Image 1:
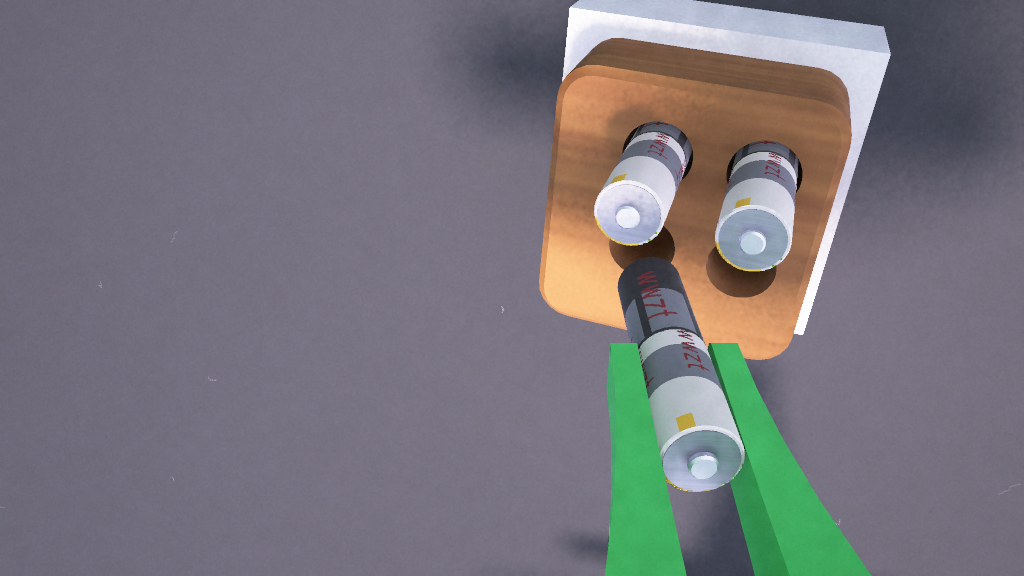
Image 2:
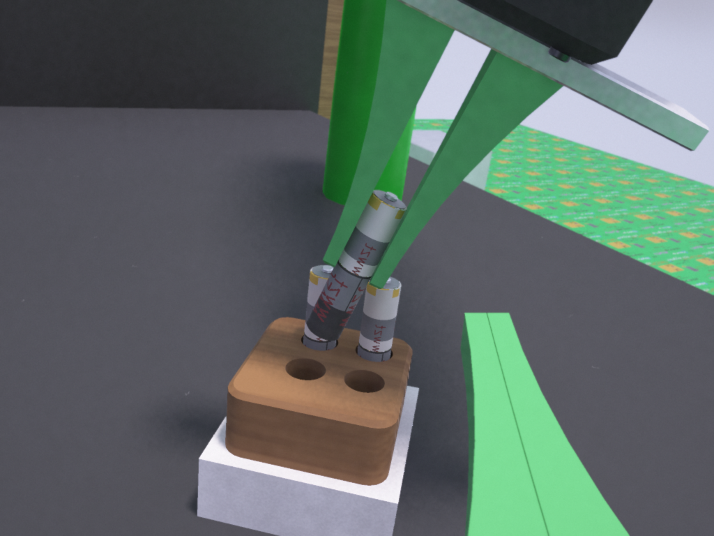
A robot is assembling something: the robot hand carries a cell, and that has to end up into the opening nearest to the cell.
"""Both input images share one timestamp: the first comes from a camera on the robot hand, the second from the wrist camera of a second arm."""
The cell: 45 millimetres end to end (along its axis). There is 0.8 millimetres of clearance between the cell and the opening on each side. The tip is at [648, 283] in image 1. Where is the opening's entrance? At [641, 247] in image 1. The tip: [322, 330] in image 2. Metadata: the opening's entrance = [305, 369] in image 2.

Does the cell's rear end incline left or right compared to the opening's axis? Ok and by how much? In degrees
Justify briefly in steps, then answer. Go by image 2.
Tip at [322, 330]
30 mm back along its center line: [367, 243]
If it were straight, that would be at [333, 233]
The difference has a component of 34.8 px right
At about 3.66 px/mm, that's 34.8 / 3.66 = 9.5 mm
Its rear end leans asin(9.5 / 30) = 18° that way, so its tip points left
Answer: Right, 18°
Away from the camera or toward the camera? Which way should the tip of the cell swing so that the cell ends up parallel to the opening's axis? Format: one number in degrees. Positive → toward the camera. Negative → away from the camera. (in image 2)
+1
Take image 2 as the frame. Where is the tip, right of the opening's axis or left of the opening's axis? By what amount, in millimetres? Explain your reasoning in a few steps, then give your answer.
Tip at [322, 330], opening at [305, 369]
Gap along the axis ≈ 13.5 mm
Pushed straight in, it lands at [318, 370]
Its miss has a component of 12.6 px right
Scale that way ≈ 3.36 px/mm
Offset = 12.6 / 3.36 = 3.8 mm
Answer: Right, 3.8 mm
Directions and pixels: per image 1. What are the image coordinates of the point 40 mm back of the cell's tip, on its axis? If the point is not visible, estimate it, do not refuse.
[695, 440]
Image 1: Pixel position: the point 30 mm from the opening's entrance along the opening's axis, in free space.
[604, 334]
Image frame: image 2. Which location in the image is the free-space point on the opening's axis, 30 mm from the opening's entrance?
[314, 277]
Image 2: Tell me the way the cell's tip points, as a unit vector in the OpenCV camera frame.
[-0.42, 0.83, 0.37]
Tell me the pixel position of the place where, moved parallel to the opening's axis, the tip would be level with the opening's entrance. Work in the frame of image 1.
[662, 247]
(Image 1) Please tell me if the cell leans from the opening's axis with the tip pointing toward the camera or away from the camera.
Away
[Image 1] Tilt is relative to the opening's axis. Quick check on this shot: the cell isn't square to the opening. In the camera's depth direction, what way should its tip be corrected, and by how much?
Toward the camera, 6°
